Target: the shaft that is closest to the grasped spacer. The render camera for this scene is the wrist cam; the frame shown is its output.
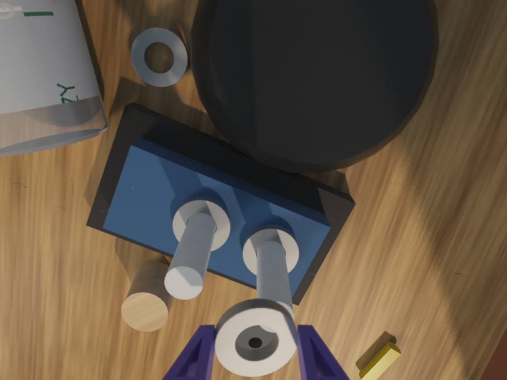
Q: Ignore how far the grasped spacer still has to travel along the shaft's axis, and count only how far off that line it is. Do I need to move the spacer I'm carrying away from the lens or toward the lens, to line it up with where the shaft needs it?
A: I need to move it away from the lens.
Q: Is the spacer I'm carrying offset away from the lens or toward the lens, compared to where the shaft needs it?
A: It's offset toward the lens.
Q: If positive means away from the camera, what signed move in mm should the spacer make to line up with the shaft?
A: +3.4 mm
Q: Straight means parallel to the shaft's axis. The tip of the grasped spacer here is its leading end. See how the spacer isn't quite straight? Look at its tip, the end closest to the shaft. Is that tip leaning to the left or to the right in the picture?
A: Left
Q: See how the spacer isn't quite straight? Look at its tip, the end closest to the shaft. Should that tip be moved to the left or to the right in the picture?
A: Right
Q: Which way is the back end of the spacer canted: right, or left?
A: It's canted right.
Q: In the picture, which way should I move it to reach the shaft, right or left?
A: right
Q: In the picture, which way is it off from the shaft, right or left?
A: left
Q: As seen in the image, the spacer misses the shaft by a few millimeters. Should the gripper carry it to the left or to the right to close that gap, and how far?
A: To the right, 7.2 mm
